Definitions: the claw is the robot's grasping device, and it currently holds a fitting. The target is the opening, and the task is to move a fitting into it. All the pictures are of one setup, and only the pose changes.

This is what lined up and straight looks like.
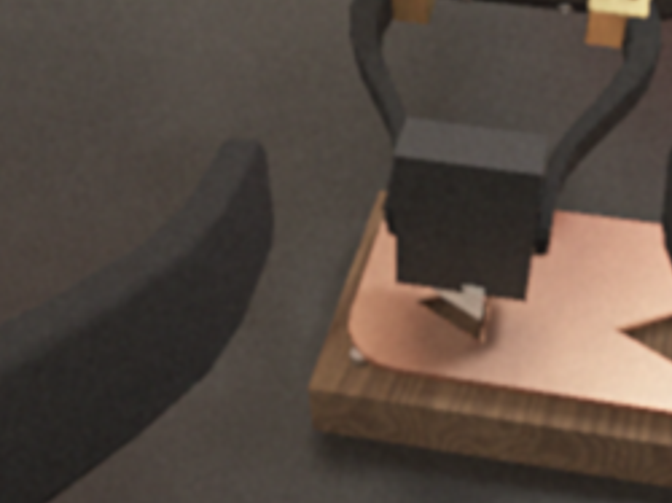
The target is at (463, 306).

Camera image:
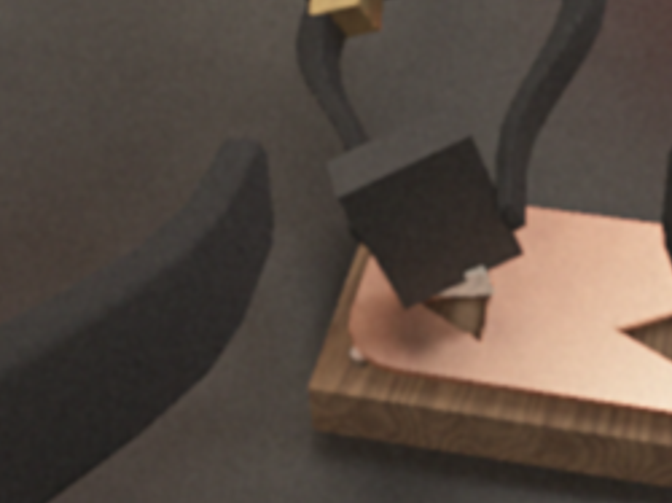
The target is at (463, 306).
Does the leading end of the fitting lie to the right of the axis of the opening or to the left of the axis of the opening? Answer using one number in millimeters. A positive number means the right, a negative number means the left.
0.2

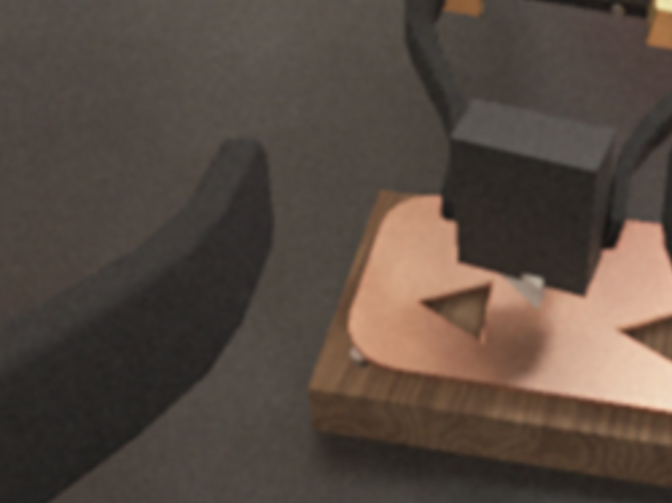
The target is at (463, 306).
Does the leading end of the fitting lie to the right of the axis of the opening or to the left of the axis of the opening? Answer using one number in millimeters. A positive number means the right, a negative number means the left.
18.1

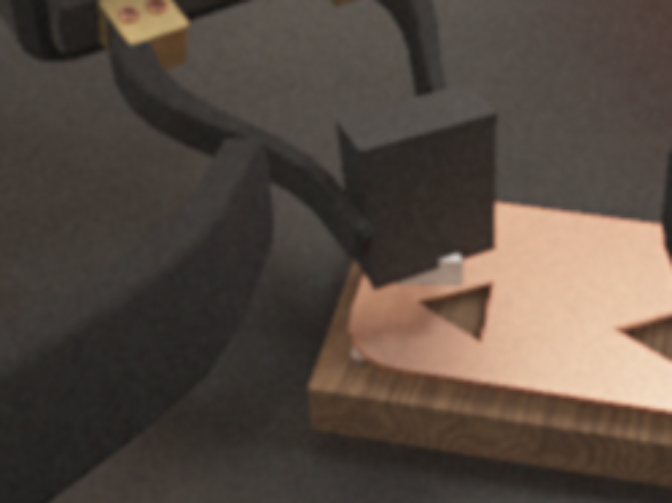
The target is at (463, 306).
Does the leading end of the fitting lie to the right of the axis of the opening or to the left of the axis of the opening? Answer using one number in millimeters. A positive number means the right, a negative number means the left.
-11.3

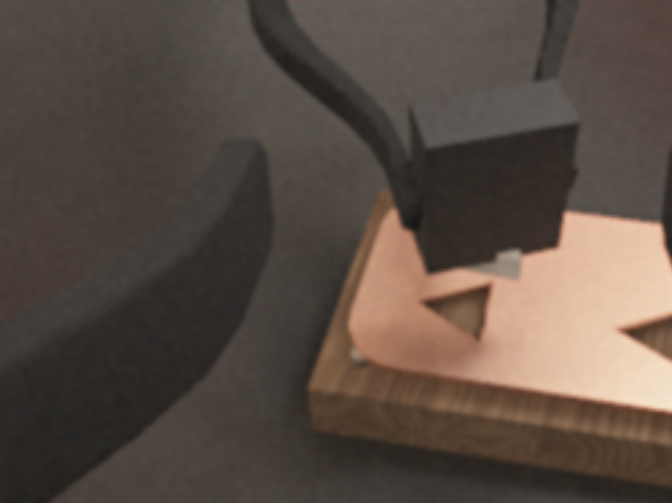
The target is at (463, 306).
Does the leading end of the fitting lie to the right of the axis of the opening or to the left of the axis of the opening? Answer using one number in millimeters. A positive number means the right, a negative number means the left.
4.9

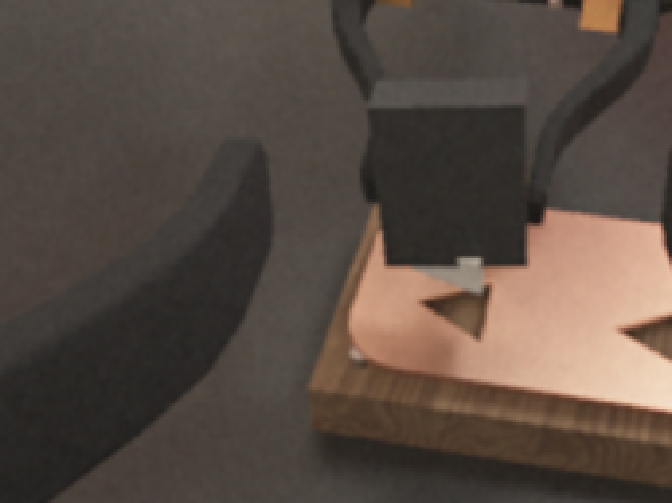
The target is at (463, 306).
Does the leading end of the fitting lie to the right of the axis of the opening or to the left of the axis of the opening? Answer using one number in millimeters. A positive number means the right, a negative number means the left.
-1.4

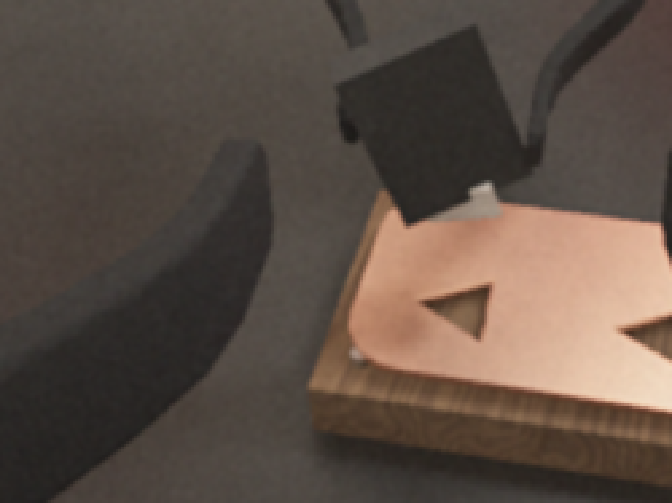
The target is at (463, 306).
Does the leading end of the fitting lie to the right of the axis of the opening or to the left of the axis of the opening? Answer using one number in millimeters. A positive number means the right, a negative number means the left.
1.1

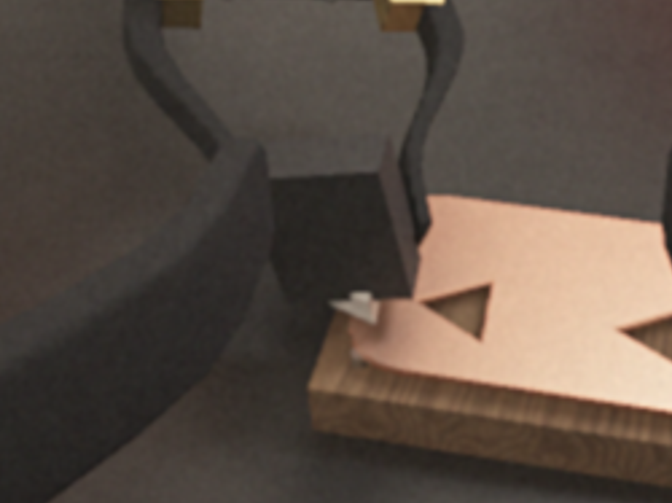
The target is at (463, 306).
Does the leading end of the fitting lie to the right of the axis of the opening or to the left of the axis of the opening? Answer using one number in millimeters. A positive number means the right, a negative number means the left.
-29.7
